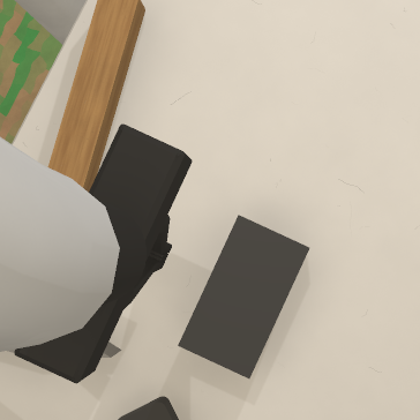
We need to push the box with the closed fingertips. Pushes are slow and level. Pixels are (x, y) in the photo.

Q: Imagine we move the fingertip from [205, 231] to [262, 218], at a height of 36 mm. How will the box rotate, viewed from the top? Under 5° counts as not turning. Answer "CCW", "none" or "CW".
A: CW

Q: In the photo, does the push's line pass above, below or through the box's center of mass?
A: Above it

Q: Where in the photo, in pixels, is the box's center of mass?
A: [245, 293]

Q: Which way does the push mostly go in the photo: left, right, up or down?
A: right
